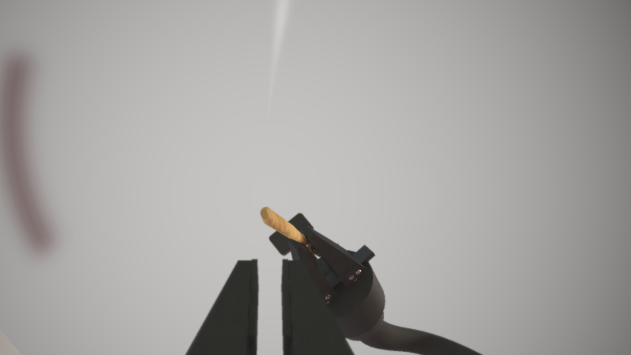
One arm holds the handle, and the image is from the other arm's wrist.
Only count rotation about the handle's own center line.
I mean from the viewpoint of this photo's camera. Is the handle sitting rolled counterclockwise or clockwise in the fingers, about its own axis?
clockwise
